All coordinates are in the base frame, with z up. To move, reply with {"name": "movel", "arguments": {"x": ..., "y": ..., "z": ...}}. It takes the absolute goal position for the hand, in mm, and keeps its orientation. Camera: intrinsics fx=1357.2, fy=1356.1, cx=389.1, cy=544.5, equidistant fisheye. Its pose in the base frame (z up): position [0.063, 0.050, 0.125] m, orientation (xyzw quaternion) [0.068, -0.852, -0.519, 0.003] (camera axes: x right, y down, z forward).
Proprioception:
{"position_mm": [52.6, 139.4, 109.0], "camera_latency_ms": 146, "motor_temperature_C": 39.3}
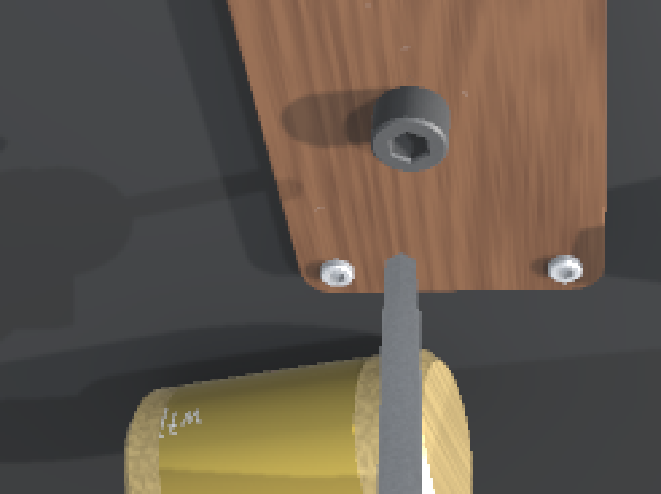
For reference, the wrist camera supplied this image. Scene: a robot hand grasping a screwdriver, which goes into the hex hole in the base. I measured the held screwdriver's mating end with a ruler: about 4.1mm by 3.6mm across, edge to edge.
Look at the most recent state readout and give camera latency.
146 ms

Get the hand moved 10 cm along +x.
{"name": "movel", "arguments": {"x": 152.6, "y": 139.4, "z": 109.0}}

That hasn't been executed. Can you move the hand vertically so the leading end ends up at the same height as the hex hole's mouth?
{"name": "movel", "arguments": {"x": 52.6, "y": 139.4, "z": 91.5}}
